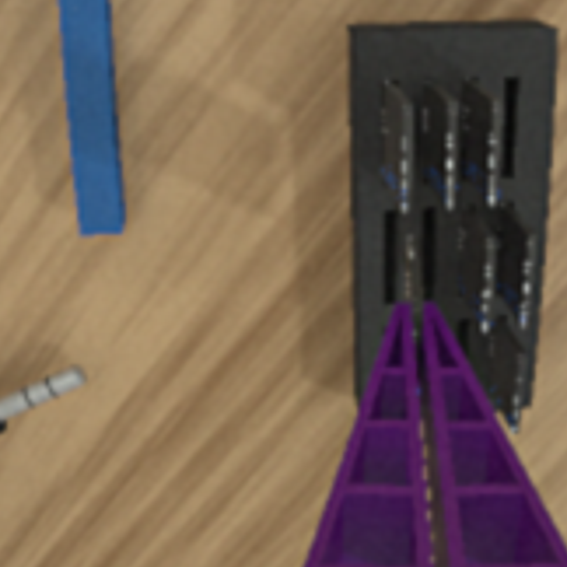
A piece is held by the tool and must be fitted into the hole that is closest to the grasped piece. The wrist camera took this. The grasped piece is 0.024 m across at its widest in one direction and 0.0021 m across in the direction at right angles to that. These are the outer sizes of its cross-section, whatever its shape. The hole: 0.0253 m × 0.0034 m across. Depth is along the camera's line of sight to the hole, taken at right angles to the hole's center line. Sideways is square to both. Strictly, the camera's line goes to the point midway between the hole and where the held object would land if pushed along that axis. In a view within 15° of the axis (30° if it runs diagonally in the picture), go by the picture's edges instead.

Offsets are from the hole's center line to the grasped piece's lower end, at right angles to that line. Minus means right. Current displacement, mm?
-1.7 mm
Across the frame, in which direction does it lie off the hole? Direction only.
right
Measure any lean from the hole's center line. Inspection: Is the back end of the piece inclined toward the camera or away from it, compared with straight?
The back end is inclined 4° toward the camera.
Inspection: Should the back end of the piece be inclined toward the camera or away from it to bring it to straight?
The back end should be inclined 4° away from the camera.
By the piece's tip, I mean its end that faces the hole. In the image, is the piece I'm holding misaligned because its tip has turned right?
Yes
